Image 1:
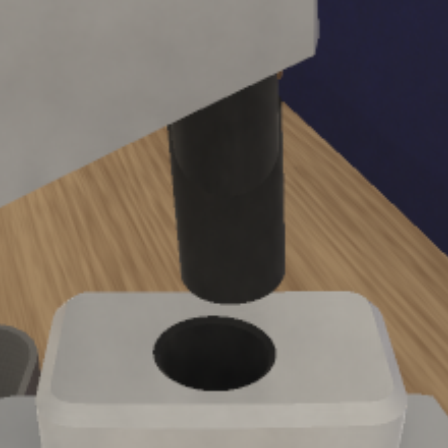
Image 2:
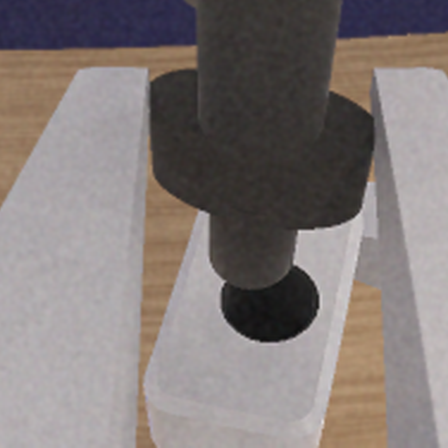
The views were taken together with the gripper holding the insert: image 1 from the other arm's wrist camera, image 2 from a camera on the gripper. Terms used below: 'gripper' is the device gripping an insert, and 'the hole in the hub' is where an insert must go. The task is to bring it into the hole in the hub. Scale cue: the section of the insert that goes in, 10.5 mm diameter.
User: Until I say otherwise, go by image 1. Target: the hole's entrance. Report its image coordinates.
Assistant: x=214, y=351

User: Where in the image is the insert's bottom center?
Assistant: x=233, y=275

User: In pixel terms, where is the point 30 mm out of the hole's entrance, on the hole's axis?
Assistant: x=219, y=72

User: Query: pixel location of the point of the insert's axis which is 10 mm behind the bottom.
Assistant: x=228, y=188

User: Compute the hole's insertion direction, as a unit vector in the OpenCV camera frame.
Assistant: [0.00, 0.88, 0.47]

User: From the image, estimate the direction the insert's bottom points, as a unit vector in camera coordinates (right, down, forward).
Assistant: [0.07, 0.87, 0.50]

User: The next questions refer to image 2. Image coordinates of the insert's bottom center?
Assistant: x=251, y=253

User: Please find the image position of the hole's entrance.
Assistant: x=269, y=299

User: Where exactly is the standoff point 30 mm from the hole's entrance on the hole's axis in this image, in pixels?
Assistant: x=279, y=159

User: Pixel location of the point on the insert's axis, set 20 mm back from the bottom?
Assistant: x=257, y=166

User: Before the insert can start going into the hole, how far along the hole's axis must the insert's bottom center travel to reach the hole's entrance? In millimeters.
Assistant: 7.5 mm

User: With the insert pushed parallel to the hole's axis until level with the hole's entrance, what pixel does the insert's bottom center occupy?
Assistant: x=250, y=283

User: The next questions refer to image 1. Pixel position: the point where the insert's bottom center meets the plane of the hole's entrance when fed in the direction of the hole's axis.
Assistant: x=231, y=334

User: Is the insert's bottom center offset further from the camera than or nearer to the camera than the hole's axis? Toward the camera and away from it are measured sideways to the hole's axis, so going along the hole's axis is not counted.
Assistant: further

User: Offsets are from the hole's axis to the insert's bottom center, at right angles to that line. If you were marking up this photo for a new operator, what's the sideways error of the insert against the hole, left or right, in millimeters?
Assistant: Right, 1.7 mm

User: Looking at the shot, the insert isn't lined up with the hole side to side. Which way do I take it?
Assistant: Left

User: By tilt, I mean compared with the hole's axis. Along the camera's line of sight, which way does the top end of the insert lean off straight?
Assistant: Toward the camera

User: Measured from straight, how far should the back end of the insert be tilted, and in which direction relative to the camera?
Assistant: 2°, away from the camera
